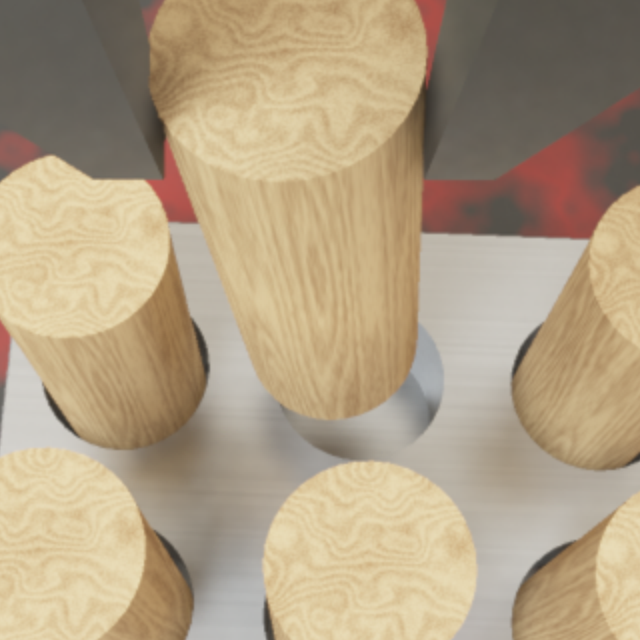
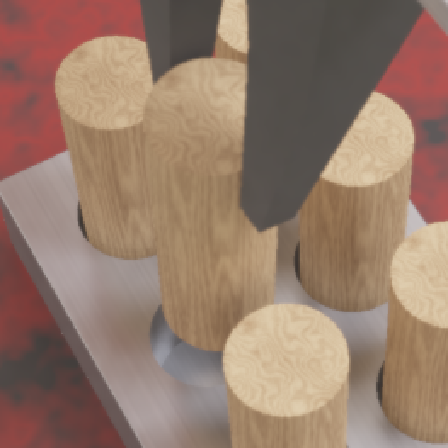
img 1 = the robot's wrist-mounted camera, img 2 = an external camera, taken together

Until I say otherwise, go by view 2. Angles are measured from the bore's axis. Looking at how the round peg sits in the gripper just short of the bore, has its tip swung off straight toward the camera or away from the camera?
Its tip has swung 4° away from the camera.
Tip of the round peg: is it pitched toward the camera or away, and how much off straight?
Away, 4°
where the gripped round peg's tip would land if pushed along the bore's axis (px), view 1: [329, 382]
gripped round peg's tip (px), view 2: [218, 299]
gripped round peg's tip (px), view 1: [332, 337]
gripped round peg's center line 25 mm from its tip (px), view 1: [323, 281]
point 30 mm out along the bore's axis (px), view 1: [368, 323]
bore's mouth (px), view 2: [209, 332]
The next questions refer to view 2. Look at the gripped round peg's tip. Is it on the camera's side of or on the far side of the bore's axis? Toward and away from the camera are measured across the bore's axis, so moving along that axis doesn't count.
camera's side
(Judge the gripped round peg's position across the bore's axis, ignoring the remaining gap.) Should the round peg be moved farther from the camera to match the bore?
Yes
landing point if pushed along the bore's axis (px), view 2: [223, 347]
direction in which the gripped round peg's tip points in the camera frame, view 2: [-0.05, 0.47, 0.88]
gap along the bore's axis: 25.5 mm
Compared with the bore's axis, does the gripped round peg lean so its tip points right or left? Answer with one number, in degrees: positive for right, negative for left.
-2
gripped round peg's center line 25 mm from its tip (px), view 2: [216, 253]
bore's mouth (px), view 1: [359, 377]
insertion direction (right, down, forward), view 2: [-0.01, 0.53, 0.85]
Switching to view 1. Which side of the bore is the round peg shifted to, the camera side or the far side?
The camera side, 1.6 mm.
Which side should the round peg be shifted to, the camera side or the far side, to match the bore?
The far side, 1.6 mm.
